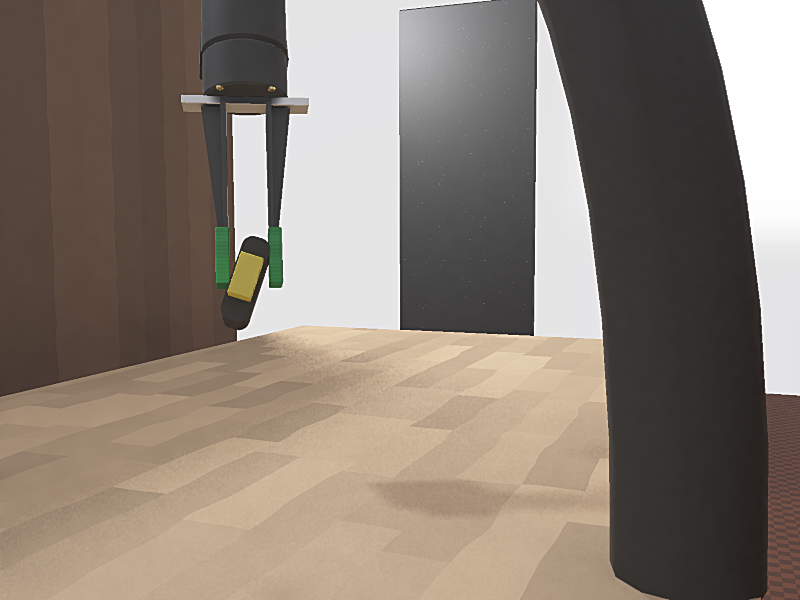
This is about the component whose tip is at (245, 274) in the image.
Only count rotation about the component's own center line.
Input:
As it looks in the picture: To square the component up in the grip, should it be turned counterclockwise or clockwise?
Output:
Counterclockwise
